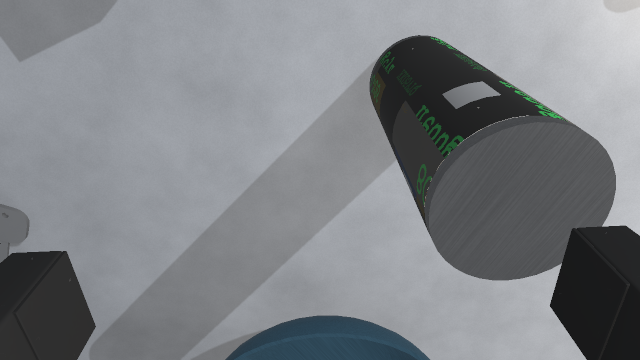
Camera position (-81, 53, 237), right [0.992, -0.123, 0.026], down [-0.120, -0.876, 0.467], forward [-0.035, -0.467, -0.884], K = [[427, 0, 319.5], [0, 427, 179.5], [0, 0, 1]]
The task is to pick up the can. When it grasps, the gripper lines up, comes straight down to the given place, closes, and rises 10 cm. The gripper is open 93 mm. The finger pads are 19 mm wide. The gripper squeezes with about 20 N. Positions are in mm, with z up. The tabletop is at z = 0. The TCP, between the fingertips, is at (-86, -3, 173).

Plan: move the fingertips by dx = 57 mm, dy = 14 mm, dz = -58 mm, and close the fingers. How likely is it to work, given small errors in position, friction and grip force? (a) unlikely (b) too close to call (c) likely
a
